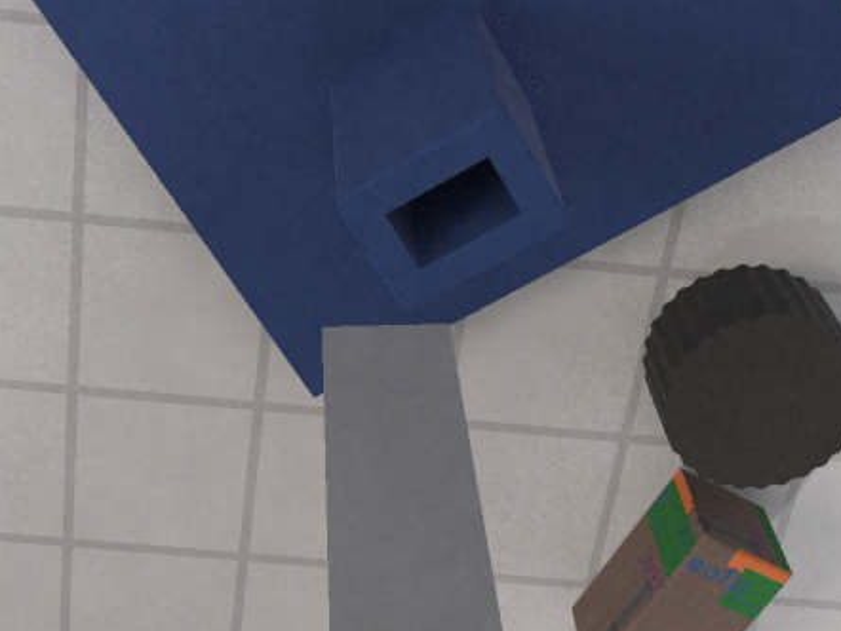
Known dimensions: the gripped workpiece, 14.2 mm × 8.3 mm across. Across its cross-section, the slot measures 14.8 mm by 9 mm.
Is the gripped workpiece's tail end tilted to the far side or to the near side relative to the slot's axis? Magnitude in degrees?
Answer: 0°
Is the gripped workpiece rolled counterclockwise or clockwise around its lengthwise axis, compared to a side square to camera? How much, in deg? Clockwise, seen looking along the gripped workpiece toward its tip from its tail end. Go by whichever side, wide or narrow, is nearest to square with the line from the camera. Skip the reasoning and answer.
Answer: 5° clockwise
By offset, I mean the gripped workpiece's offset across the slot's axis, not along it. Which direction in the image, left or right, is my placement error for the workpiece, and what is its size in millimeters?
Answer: Left, 10 mm
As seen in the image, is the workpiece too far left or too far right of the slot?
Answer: Too far left
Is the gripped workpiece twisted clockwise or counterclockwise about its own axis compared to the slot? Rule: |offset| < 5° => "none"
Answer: clockwise
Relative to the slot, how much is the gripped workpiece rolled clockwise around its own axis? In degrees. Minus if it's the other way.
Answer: +30
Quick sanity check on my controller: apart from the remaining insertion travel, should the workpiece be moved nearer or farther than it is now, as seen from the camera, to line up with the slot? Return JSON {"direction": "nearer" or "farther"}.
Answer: {"direction": "nearer"}
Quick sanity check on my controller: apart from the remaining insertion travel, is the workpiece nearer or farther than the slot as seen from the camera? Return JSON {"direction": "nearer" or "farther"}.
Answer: {"direction": "farther"}
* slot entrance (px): (453, 214)
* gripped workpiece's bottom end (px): (385, 357)
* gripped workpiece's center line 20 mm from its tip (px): (394, 449)
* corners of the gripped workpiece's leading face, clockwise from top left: (322, 326), (449, 323), (447, 388), (323, 390)
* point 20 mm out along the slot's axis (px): (467, 283)
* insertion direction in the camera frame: [0.00, -0.51, 0.86]
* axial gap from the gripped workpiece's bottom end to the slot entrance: 28 mm
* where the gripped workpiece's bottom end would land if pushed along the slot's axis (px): (375, 252)
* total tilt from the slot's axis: 0°
